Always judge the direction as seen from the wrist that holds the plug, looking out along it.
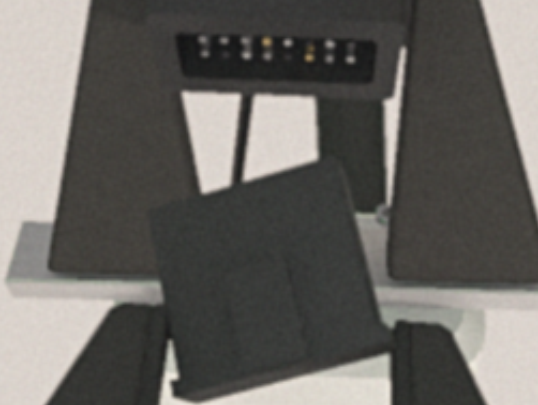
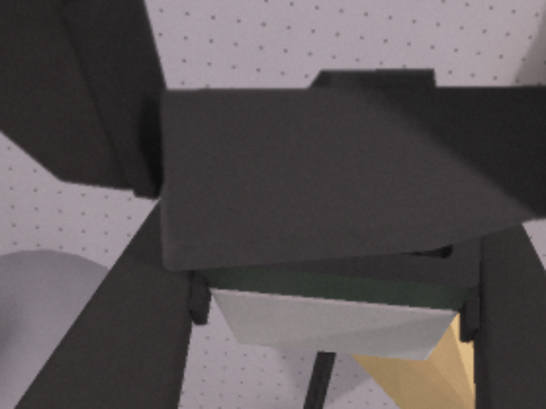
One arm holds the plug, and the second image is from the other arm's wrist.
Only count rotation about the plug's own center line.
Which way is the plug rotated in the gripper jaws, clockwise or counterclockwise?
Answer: Counterclockwise

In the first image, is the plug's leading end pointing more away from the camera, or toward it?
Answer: Away
